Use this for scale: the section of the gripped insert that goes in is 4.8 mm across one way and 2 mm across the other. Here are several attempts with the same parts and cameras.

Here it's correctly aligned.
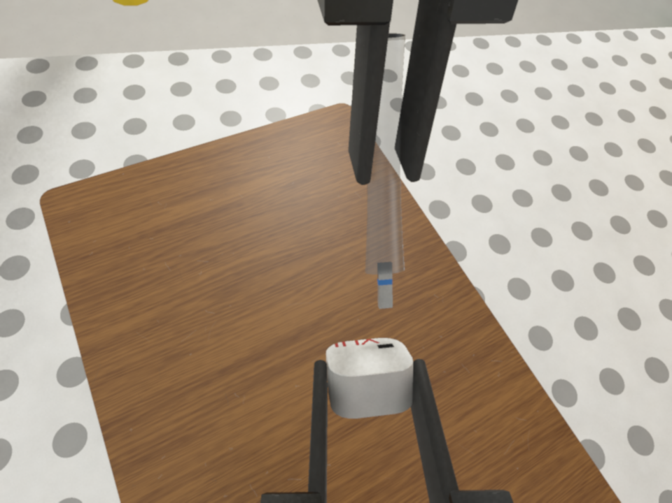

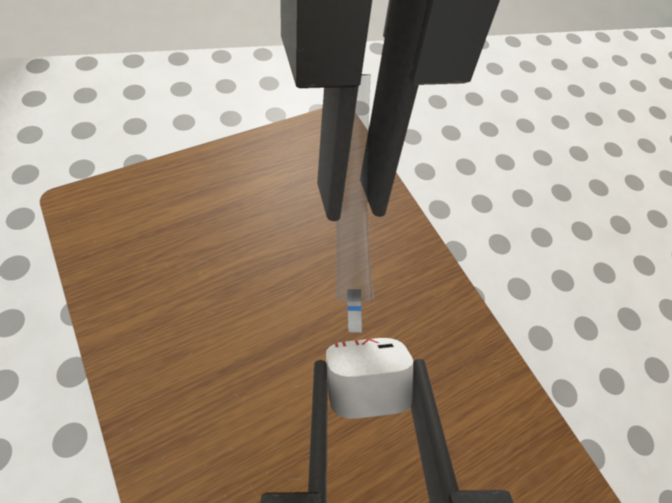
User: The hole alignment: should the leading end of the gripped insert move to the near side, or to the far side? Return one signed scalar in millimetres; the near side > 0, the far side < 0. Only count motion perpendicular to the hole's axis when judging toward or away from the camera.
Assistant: 2.7
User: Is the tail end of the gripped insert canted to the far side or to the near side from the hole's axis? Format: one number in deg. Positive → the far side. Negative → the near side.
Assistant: -3
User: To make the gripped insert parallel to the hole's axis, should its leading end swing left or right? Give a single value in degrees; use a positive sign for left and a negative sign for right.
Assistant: 0
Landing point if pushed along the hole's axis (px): (355, 342)
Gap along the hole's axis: 4.7 mm

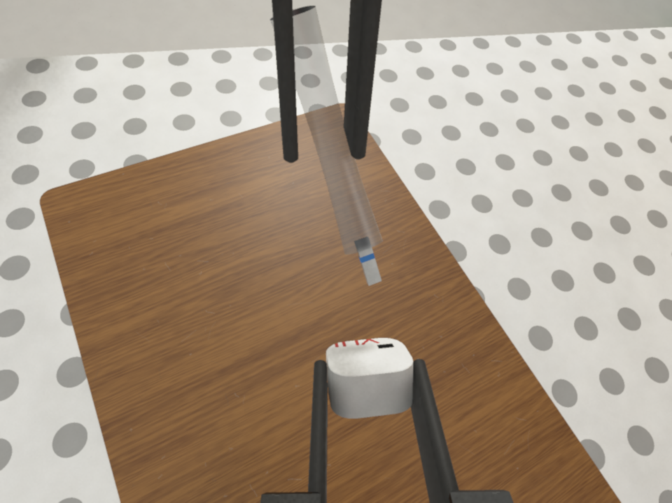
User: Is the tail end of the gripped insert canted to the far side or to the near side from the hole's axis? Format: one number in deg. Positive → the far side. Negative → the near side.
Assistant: -3
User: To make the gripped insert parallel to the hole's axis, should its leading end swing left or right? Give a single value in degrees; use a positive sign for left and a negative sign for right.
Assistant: 15
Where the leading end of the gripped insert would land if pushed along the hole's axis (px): (375, 346)
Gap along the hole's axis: 24.7 mm

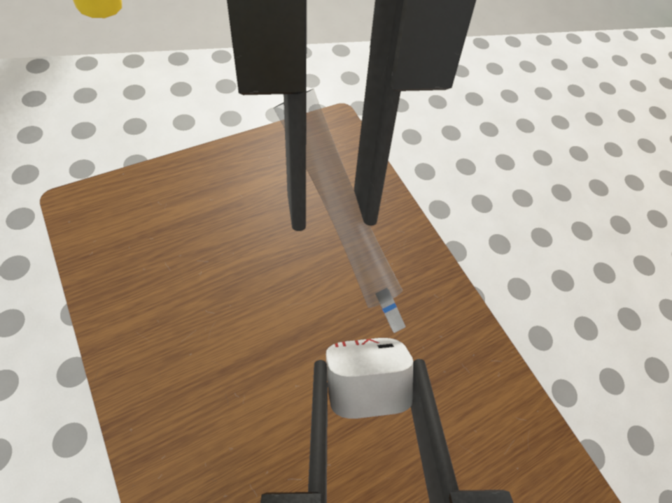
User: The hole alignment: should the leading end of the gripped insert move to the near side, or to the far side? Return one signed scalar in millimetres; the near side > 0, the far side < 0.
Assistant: 3.0
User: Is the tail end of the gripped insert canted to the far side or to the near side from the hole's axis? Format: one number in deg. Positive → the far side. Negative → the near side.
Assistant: -5
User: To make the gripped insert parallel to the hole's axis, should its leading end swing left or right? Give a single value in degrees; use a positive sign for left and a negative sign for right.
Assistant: 22
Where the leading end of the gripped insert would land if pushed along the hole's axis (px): (399, 342)
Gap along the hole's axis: 5.5 mm

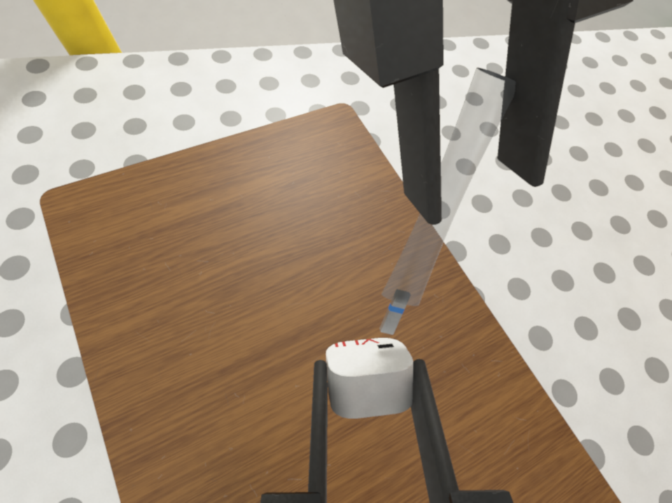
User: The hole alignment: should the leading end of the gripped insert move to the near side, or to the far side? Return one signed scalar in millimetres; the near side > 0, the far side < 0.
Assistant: -3.6
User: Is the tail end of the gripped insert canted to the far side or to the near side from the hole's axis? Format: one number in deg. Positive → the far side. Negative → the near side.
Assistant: -2
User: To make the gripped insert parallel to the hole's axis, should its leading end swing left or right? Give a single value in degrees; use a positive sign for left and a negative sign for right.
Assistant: -21
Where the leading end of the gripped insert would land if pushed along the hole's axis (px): (386, 351)
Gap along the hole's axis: 7.5 mm
